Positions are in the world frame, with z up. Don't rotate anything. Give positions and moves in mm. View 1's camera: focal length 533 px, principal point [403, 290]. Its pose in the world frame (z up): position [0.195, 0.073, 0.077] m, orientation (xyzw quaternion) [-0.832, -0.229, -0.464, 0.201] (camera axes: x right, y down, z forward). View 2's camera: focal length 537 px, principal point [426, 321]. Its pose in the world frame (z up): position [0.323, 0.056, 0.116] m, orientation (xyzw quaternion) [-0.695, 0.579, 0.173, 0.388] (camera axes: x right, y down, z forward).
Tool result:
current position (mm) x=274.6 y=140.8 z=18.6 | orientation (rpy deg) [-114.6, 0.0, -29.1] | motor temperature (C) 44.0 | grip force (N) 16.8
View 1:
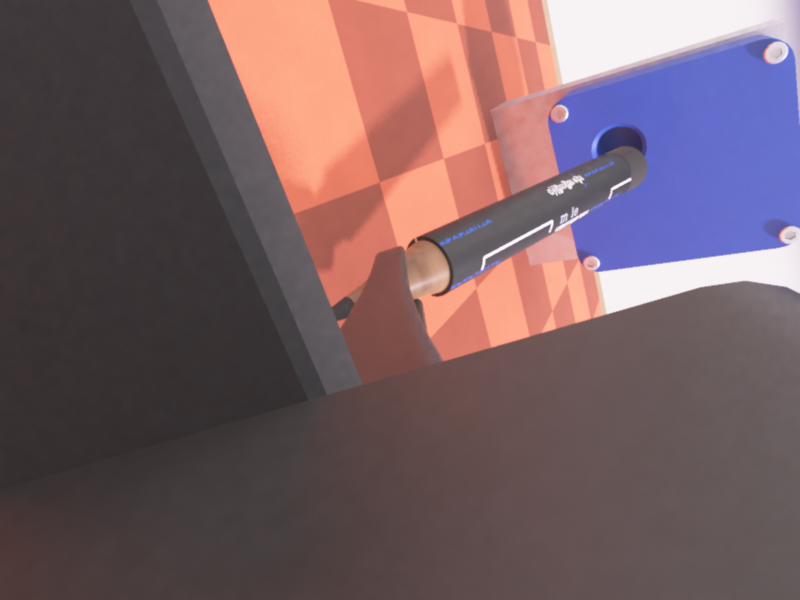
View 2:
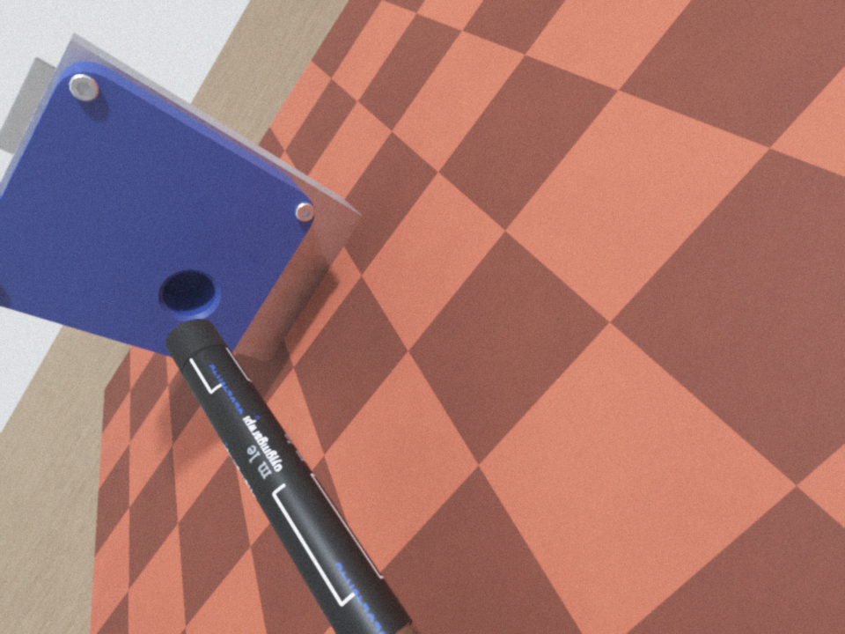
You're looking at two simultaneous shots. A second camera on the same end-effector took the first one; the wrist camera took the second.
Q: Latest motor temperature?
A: 44.0 C

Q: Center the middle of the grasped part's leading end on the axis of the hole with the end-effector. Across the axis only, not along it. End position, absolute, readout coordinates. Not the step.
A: x=274.1 y=141.1 z=13.9

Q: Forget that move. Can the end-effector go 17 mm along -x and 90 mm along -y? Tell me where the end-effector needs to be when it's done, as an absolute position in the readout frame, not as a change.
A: x=257.6 y=50.8 z=18.6
